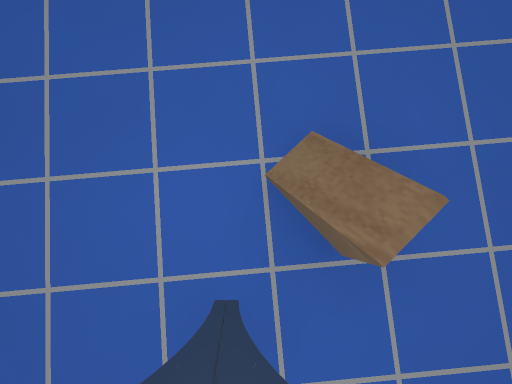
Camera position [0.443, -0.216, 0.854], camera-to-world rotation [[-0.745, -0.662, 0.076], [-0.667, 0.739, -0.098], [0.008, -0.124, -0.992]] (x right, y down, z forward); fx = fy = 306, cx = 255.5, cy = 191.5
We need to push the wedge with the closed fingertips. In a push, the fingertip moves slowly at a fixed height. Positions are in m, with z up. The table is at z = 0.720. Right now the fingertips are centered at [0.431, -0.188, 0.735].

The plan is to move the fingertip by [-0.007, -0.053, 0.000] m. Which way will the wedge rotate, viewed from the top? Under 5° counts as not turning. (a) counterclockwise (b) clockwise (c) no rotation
c

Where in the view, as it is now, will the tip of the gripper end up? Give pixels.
[331, 214]
